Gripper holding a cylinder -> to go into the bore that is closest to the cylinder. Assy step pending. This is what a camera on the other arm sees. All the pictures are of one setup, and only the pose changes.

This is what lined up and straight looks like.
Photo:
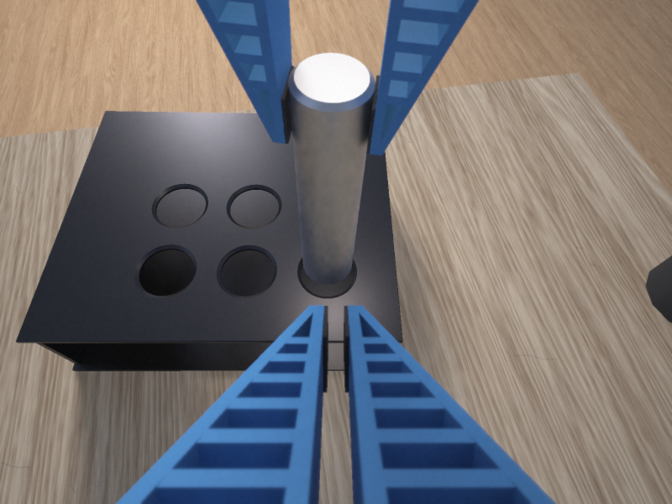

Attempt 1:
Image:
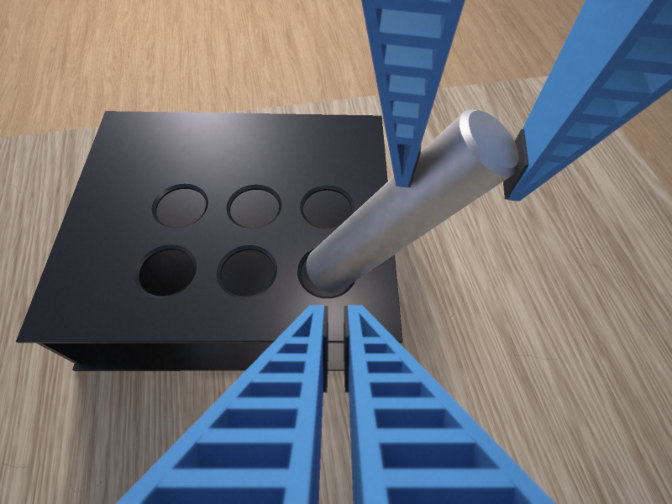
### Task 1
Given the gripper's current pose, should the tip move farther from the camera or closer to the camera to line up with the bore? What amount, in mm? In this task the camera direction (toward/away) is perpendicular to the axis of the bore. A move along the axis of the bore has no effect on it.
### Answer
2.8 mm farther
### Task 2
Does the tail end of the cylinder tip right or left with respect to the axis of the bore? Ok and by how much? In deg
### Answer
27.5 degrees right
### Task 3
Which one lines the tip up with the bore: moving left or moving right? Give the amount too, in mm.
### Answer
0.4 mm right
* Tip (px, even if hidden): (326, 270)
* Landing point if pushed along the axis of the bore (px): (326, 275)
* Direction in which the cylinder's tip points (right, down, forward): [-0.49, 0.41, 0.77]

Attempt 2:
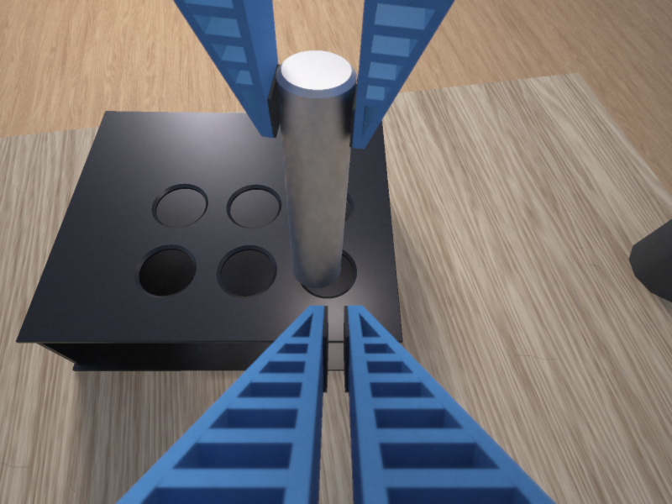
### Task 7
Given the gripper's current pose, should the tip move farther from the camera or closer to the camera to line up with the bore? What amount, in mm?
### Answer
1.0 mm farther
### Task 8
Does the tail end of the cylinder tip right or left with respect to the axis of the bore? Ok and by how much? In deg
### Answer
0.5 degrees right
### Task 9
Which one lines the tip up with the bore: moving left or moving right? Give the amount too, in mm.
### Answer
6.3 mm right
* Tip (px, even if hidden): (316, 269)
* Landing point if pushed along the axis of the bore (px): (316, 272)
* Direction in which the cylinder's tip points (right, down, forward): [-0.04, 0.59, 0.81]

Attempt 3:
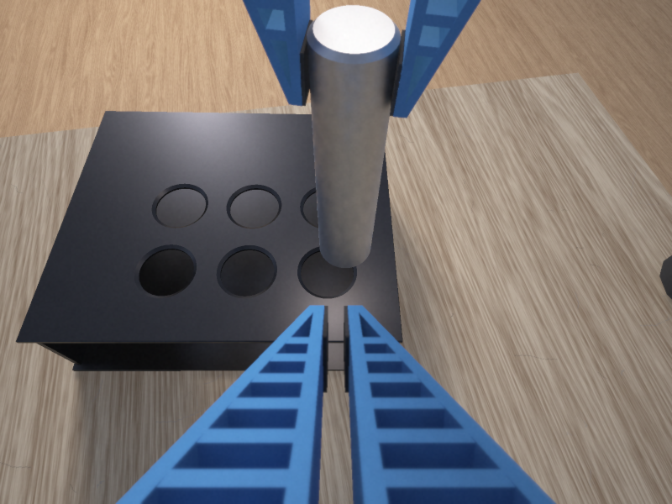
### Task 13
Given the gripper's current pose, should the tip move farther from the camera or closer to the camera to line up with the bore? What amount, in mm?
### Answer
3.5 mm closer
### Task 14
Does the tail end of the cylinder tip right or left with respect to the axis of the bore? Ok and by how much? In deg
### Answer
1.6 degrees left
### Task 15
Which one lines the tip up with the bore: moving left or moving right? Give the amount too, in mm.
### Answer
9.5 mm left
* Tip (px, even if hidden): (345, 247)
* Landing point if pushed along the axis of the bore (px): (343, 267)
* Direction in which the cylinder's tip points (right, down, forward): [0.00, 0.51, 0.86]

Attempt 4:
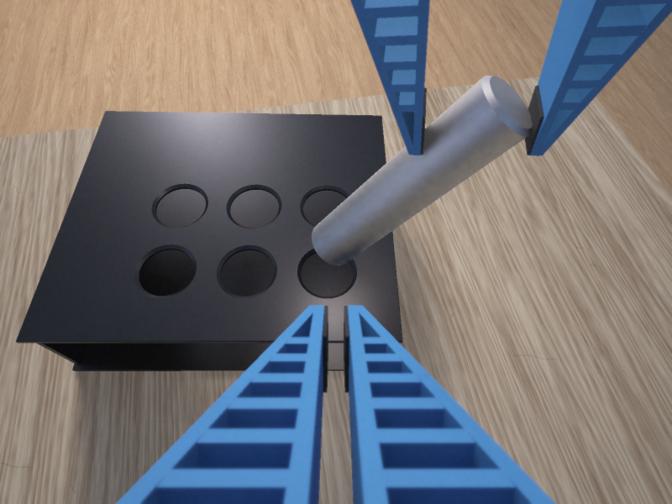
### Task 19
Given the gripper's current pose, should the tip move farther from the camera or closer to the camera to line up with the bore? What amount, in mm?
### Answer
12.4 mm closer
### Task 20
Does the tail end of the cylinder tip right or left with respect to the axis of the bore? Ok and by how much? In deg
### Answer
32.2 degrees right
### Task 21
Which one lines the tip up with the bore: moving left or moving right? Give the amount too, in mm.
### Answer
1.3 mm left
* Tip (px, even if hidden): (330, 245)
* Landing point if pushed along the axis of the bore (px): (330, 253)
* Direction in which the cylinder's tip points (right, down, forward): [-0.56, 0.42, 0.72]

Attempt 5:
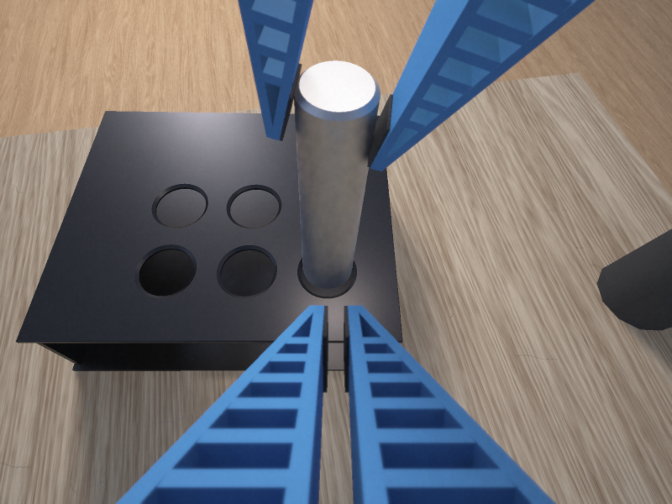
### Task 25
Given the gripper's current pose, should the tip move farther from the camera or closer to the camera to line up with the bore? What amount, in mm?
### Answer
2.2 mm farther
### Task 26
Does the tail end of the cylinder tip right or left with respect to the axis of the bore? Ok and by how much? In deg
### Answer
0.8 degrees right
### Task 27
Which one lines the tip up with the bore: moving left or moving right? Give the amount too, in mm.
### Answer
0.0 mm
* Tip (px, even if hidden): (327, 268)
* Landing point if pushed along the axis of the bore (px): (327, 274)
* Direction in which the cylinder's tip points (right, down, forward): [-0.04, 0.50, 0.86]
